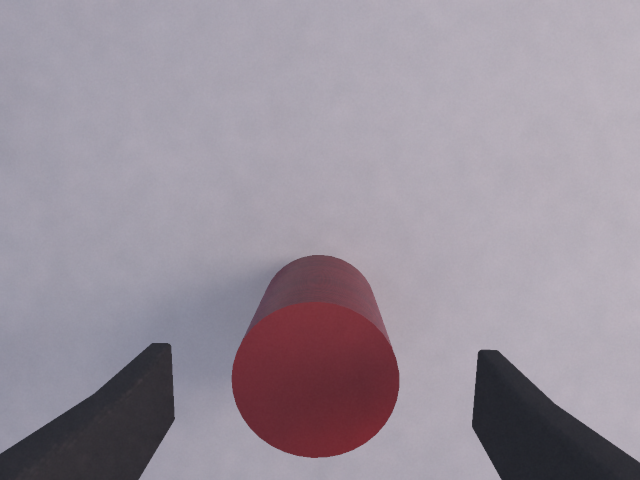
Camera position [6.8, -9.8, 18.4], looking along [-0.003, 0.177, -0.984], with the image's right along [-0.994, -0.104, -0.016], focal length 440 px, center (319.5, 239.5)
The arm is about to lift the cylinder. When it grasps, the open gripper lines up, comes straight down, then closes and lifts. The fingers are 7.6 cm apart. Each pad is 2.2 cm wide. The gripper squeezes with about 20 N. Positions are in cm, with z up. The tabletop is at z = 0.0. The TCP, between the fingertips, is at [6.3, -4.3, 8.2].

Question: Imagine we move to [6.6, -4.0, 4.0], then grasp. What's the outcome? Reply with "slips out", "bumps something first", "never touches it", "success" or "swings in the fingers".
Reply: success

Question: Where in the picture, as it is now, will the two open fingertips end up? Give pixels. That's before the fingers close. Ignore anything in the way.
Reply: [204, 330] and [423, 334]

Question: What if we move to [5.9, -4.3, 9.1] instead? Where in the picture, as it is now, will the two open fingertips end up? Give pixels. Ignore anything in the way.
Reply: [176, 403] and [503, 411]

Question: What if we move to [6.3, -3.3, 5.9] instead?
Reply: [197, 375] and [445, 380]
